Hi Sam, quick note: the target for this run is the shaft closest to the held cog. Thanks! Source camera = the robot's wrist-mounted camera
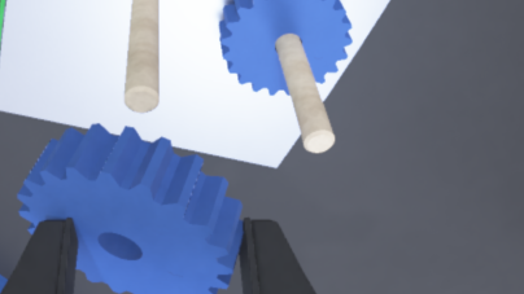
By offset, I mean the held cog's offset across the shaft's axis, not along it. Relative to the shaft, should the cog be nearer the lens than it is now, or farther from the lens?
Nearer
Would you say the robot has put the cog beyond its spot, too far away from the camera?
Yes
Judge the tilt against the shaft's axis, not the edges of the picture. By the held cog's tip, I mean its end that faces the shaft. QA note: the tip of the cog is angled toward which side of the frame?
Right
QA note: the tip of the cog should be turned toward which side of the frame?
Left
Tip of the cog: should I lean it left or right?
Left.
